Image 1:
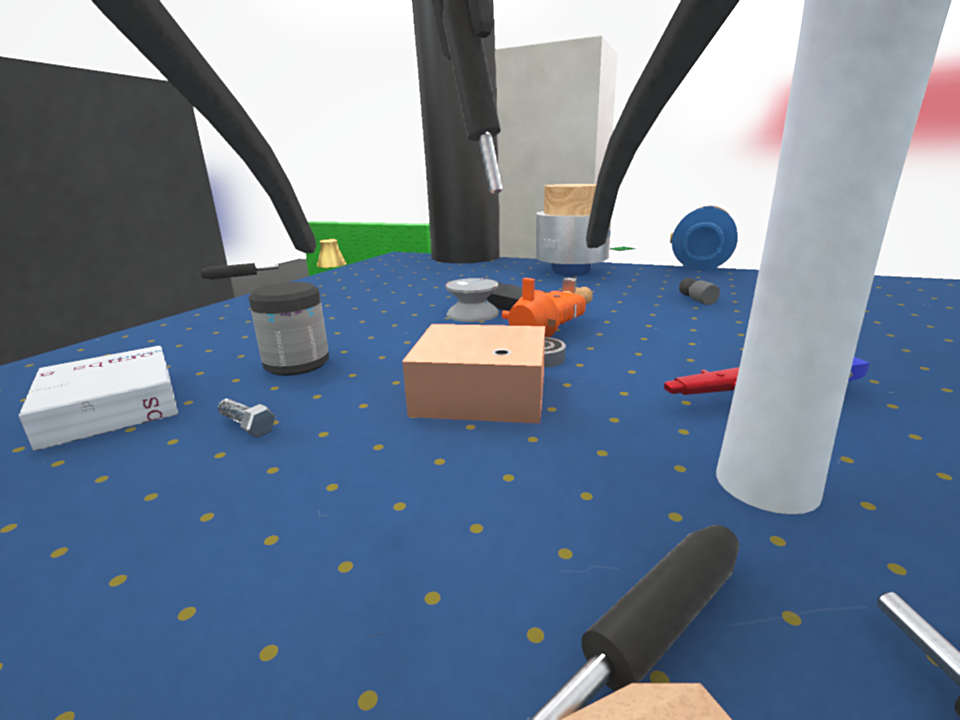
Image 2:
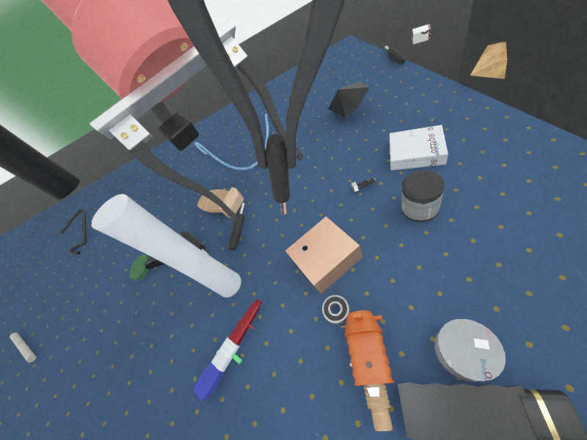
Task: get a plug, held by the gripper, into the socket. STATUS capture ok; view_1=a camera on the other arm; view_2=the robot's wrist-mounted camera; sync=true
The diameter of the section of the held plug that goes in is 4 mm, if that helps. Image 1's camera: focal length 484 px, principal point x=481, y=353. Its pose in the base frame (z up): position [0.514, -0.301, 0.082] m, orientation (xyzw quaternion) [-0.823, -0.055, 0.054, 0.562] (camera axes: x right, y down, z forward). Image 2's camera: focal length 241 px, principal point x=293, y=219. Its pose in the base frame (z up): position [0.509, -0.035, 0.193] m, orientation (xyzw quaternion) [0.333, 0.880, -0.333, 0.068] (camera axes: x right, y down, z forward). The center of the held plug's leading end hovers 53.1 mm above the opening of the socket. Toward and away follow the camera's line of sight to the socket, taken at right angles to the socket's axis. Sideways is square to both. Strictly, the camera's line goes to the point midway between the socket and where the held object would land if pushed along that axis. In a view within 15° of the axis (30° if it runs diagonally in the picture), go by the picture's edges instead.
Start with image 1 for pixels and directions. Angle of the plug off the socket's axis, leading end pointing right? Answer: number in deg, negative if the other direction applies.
11
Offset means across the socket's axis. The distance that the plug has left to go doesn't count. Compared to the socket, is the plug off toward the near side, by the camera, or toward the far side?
Toward the far side, 2 mm.
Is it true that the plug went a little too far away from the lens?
Yes
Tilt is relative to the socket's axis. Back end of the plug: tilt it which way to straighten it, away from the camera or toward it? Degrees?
Toward the camera, 14°
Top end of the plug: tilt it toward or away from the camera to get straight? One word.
toward
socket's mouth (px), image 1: x=501, y=352
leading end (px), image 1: x=496, y=192
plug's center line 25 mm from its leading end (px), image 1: x=479, y=111
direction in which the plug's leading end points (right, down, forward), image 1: [0.21, 0.97, 0.11]
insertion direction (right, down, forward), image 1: [0.03, 0.93, 0.36]
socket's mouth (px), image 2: x=305, y=248
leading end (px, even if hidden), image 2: x=283, y=212
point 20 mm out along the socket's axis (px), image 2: x=297, y=236
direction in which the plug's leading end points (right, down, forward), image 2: [0.03, 0.53, 0.85]
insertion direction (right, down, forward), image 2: [0.34, 0.54, 0.77]
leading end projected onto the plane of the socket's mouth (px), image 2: x=307, y=248
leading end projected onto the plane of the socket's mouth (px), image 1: x=499, y=350
